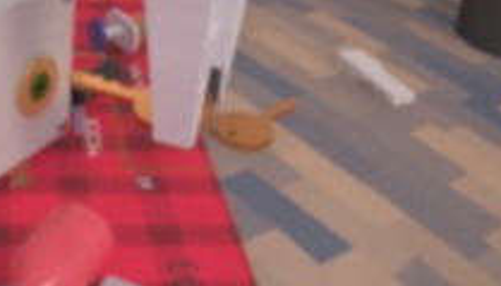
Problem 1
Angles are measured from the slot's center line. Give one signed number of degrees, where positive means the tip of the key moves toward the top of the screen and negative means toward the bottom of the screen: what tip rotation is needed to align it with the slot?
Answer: 4
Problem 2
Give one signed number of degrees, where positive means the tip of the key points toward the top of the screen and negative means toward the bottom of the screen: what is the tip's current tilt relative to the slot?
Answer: -4
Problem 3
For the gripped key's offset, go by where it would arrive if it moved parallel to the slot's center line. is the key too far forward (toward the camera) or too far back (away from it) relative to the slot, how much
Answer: too far back, 5.3 mm
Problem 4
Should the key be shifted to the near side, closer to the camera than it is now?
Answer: Yes
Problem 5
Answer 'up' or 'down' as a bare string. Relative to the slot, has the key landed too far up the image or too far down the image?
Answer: up
